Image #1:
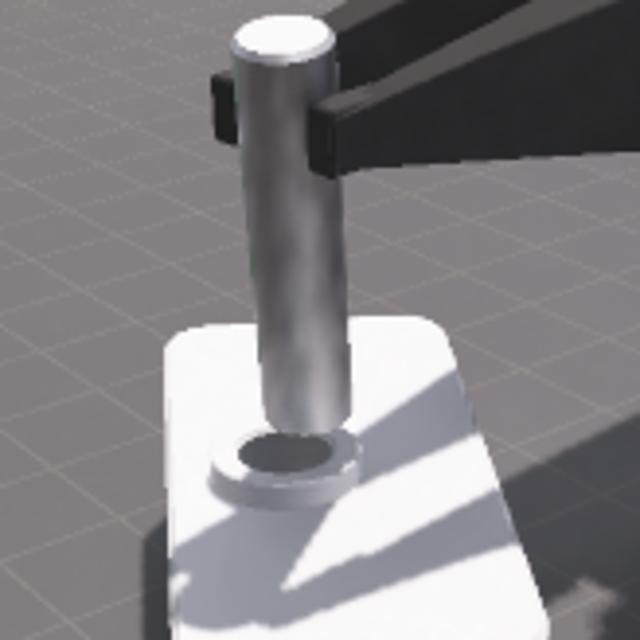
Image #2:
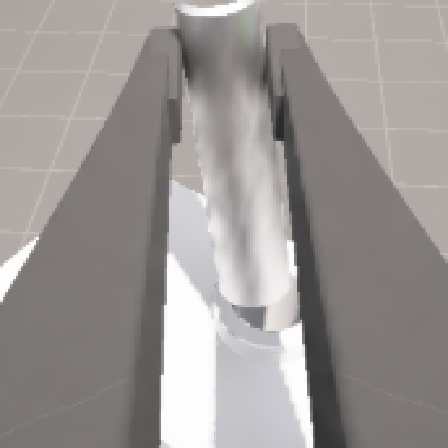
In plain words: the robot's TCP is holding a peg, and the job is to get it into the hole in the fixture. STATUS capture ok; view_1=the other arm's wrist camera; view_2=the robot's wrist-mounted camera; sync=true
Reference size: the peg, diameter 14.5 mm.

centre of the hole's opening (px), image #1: (284, 448)
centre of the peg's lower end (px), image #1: (308, 414)
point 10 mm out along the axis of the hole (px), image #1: (282, 392)
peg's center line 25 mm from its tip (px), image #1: (299, 279)
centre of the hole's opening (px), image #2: (272, 296)
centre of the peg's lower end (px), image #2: (255, 284)
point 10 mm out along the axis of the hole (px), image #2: (272, 262)
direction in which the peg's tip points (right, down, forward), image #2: [0.13, 0.91, 0.40]
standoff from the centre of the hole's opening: 6.5 mm
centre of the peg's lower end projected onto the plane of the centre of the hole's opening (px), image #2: (255, 306)
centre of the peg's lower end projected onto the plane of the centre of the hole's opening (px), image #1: (309, 450)
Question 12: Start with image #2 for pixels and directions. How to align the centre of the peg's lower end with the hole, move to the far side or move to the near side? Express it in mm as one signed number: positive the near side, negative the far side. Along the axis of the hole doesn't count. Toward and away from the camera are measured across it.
-2.5
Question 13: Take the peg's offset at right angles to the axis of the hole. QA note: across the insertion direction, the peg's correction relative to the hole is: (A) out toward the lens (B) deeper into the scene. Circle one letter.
B
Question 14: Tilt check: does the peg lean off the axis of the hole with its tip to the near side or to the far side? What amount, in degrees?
6.7 degrees to the near side
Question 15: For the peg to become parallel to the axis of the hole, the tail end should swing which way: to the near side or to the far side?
near side
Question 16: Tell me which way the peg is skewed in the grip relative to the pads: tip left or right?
right
